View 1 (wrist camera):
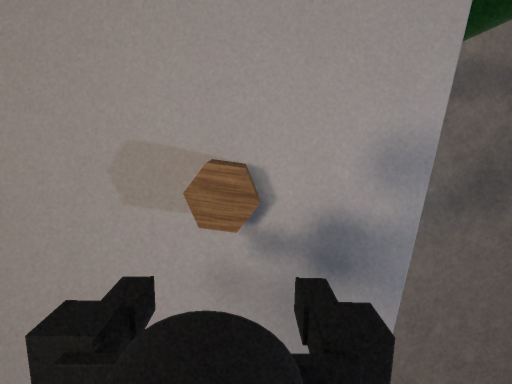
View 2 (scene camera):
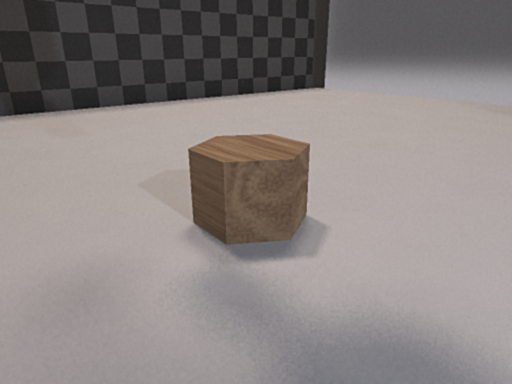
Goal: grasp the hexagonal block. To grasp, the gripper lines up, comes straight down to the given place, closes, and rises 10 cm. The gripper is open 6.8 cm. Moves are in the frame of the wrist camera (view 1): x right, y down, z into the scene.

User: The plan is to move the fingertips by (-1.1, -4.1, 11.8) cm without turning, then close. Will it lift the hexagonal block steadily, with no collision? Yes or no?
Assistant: Yes
